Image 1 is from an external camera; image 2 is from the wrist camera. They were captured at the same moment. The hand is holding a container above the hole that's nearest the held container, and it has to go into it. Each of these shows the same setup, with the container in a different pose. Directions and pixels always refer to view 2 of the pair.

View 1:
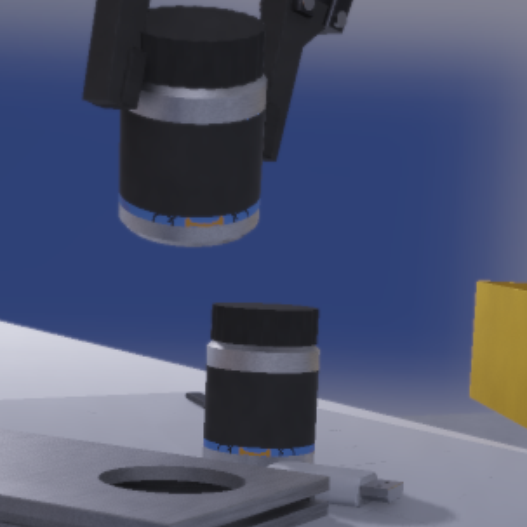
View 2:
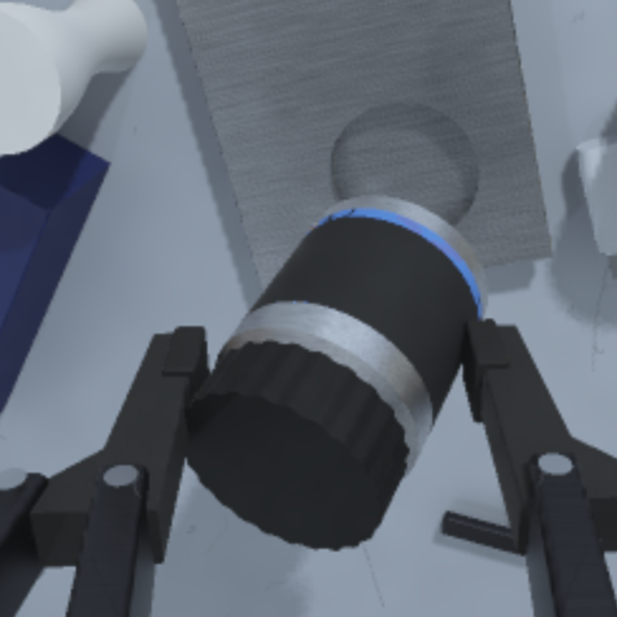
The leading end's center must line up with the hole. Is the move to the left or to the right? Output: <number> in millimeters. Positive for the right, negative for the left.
-5
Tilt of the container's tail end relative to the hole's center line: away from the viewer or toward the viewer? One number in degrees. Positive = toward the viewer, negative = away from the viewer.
-19

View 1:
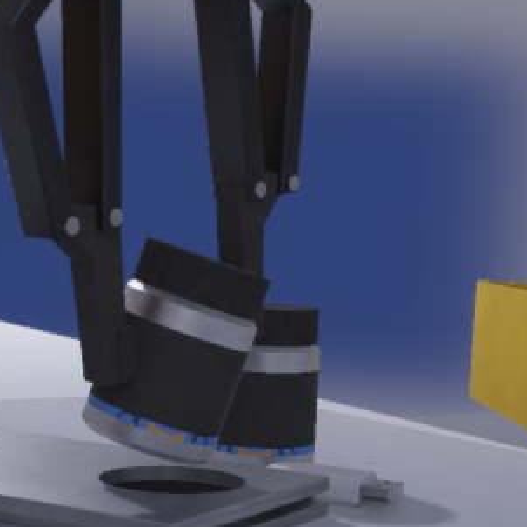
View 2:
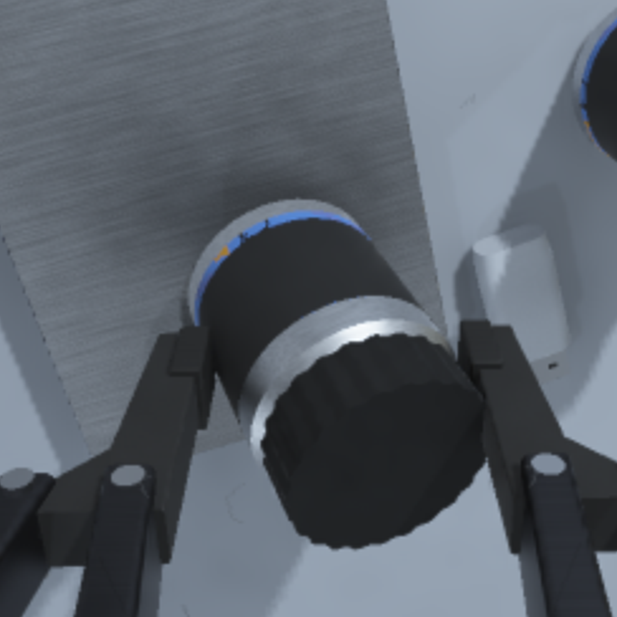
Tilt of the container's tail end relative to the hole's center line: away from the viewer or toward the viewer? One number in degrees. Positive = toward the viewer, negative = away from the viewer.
-14
